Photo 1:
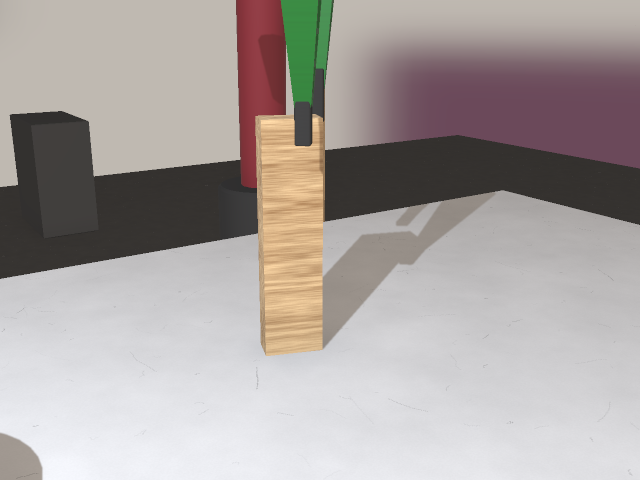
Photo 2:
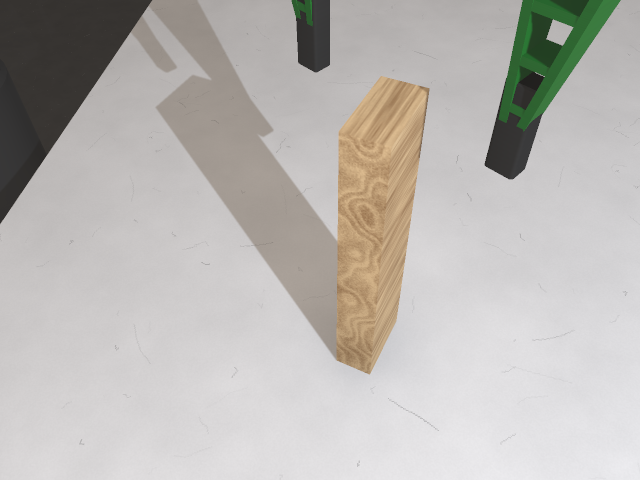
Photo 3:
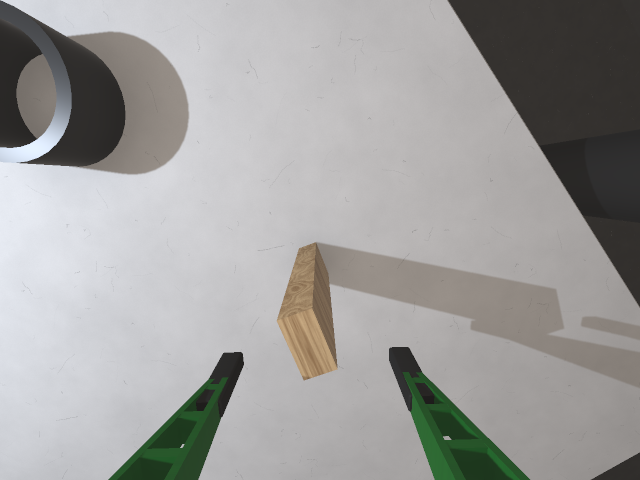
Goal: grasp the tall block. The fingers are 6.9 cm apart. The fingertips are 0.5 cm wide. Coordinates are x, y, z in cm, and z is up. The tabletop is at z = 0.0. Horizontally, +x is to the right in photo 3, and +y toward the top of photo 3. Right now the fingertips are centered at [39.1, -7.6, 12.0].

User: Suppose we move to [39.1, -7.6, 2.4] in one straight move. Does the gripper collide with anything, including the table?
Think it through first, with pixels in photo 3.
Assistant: Path of the gripper's tip: [316, 356] to [317, 282]
Height above the table: 12.0 cm to 2.4 cm
After 8.7 cm, the body of the gripper hits the tall block at [333, 359].
Answer: Yes.

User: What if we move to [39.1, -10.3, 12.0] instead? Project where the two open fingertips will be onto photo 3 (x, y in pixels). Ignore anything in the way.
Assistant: [247, 405] and [386, 401]

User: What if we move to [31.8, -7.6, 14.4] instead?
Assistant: [36, 398] and [214, 393]
